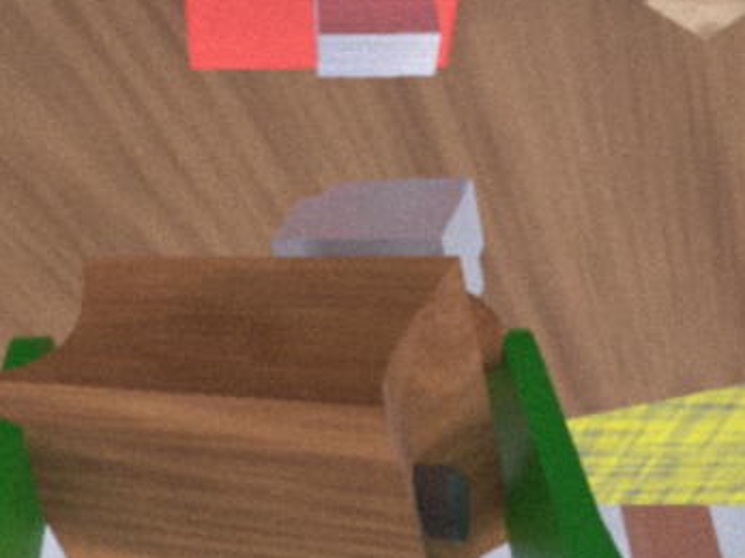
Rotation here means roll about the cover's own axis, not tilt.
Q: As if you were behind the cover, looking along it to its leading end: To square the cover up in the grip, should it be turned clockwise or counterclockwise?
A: Clockwise

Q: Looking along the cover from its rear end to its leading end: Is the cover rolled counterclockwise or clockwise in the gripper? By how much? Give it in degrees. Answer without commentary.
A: 16 degrees counterclockwise

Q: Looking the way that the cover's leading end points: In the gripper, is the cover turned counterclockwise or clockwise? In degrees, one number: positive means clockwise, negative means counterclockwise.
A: -16

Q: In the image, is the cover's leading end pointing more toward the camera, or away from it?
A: Away

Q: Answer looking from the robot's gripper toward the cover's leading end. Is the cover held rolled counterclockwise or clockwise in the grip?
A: Counterclockwise
